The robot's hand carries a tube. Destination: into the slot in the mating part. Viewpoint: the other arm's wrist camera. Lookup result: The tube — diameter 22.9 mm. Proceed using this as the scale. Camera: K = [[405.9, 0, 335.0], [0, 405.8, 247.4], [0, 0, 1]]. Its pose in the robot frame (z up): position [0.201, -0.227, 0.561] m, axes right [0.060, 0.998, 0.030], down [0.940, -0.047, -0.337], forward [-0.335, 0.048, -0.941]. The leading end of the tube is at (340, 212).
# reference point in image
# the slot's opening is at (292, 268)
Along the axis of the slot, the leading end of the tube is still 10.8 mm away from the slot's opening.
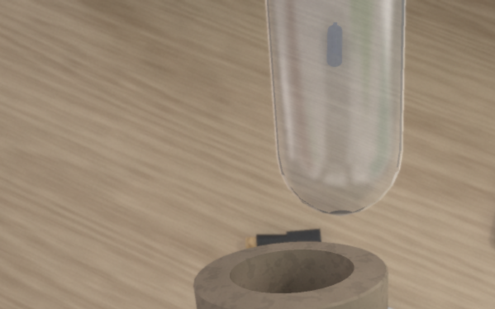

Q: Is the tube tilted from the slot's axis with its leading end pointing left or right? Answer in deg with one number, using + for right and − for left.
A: 0
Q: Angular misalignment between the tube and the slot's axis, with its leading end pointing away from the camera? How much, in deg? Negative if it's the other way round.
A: 0
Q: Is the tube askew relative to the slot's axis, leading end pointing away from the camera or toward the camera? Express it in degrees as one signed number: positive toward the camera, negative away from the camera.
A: 0
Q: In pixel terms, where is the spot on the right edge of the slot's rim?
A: (353, 265)
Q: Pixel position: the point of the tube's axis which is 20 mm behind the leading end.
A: (338, 102)
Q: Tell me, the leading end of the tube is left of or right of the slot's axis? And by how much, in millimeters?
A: 10 mm right
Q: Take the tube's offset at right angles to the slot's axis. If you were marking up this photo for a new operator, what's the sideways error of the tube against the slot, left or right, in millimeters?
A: Right, 10 mm
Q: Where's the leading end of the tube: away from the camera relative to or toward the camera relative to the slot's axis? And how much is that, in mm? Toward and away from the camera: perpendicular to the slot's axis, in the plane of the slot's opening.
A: 0 mm
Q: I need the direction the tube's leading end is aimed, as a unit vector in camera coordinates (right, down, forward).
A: [0.03, 0.95, 0.30]
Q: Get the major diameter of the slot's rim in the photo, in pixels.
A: 124
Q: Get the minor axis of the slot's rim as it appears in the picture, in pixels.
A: 43
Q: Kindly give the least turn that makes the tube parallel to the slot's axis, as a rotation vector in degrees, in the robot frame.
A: [0, 0, 0]
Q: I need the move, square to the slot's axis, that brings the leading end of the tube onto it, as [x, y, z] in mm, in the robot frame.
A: [0.0, -9.9, 0.1]
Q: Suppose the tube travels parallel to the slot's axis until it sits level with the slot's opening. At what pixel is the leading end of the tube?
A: (342, 265)
